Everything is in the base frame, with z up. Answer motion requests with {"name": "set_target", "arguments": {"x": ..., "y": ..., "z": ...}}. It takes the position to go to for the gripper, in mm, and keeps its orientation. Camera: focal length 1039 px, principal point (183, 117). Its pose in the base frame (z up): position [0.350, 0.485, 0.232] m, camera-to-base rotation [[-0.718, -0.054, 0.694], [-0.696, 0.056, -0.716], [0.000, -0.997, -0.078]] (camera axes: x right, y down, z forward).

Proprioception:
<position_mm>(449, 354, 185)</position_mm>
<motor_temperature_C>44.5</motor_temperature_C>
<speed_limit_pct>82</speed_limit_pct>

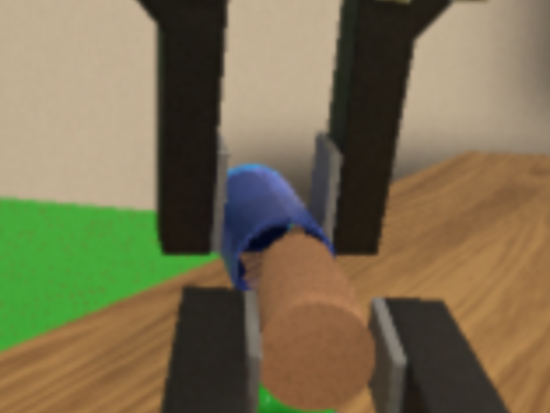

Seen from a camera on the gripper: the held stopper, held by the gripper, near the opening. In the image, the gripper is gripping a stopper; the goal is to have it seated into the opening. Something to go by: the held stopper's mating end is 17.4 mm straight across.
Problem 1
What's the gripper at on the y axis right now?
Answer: 354 mm
